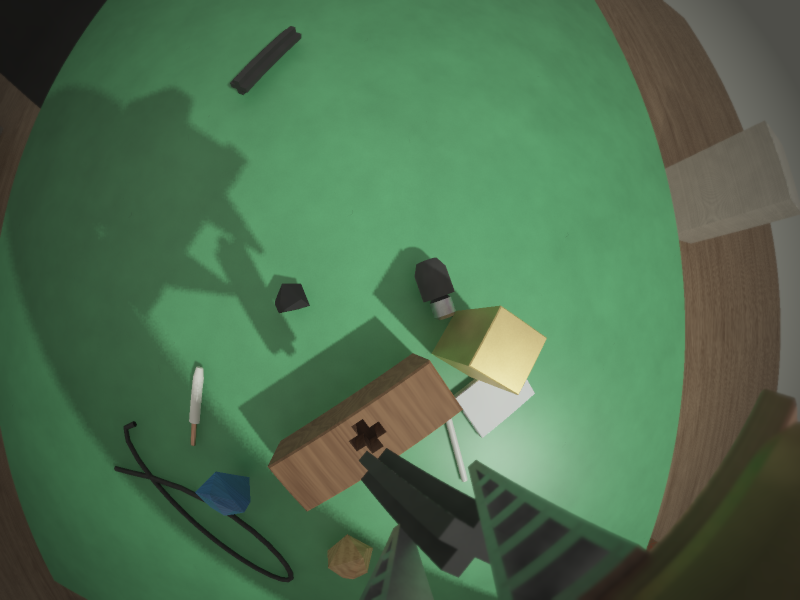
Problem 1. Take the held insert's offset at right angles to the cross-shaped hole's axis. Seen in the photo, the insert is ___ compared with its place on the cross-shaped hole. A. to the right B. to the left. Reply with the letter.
A
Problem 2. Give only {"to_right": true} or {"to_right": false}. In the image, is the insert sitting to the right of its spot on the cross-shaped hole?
{"to_right": true}
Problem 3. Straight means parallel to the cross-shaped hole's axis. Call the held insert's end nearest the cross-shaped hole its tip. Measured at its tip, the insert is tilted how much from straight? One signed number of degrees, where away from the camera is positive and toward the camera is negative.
+8°
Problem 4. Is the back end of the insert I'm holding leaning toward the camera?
Yes.
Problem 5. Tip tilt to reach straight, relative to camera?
8° toward the camera.
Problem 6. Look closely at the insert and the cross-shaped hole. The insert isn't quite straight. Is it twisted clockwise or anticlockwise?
anticlockwise
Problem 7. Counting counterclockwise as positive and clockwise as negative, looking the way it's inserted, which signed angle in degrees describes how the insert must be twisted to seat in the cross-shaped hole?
-14°
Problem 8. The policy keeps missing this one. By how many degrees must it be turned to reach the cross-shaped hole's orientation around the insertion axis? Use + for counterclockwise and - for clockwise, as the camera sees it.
-14°
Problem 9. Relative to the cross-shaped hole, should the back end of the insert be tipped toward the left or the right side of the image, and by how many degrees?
Toward the left side, 11 degrees
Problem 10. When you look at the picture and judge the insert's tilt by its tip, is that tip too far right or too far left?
The tip is too far left.
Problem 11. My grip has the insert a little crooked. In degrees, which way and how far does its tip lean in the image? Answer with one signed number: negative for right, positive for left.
11°
